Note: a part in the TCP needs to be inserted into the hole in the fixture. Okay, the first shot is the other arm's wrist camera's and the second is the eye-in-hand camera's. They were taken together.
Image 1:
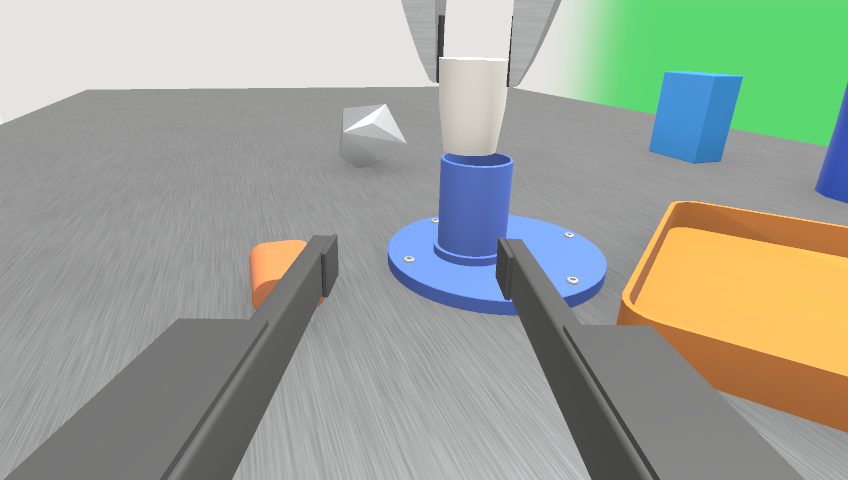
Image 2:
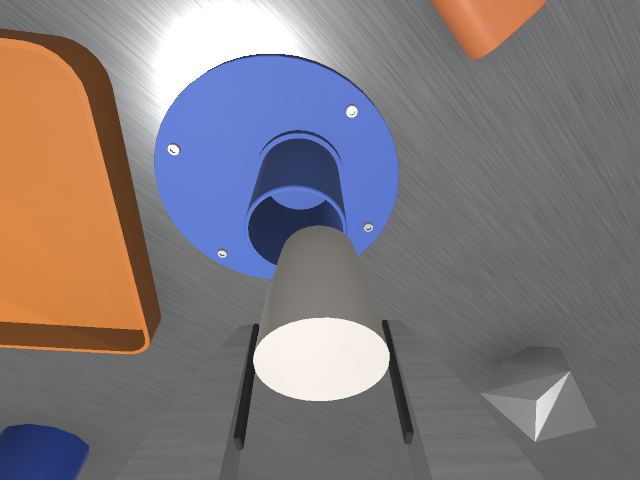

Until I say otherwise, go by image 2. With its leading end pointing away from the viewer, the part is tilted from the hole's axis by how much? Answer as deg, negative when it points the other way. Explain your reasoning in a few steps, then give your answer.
If it were straight, the part would be seen about 38° from end-on
It's seen about 38° from end-on
Its back end leans 38 - 38 = 0°
Answer: 0
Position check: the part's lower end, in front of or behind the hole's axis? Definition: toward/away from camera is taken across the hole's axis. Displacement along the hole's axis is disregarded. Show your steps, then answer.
Image 2: leading end at (318, 256), hole at (295, 232)
Image 1: leading end at (469, 150), hole at (477, 158)
Let g be the gap along the axis, d the offset away from image 2's camera, and s the offset to the right in image 2
s ≈ 7.7 mm
In image 2 it looks 7.6 mm out along the axis: 0.56 g + 0.83 d - 0.05 s = 7.6
In image 1 it looks 3.5 mm out along the axis: 0.98 g + 0.21 d + 0.08 s = 3.5
Solving: g = 1.0 mm, d = 8.9 mm
Answer: behind
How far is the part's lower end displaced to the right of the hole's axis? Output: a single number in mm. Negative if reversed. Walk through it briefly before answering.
Leading end at (318, 256), hole at (295, 232)
Gap along the axis ≈ 1.1 mm
Pushed straight in, it lands at (318, 254)
Its miss has a component of 22.9 px to the right
Scale that way ≈ 2.97 px/mm
Offset = 22.9 / 2.97 = 7.7 mm
Answer: 7.7
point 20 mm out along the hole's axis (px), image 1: (480, 114)
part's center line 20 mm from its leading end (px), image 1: (471, 108)
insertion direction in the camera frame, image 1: [-0.02, 0.92, 0.38]
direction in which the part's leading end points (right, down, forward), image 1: [-0.02, 0.92, 0.38]
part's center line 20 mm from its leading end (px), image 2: (319, 298)
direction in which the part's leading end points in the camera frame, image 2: [-0.02, -0.58, 0.82]
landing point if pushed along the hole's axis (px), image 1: (469, 152)
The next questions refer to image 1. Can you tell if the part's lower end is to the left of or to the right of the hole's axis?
left
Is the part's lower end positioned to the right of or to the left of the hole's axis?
left
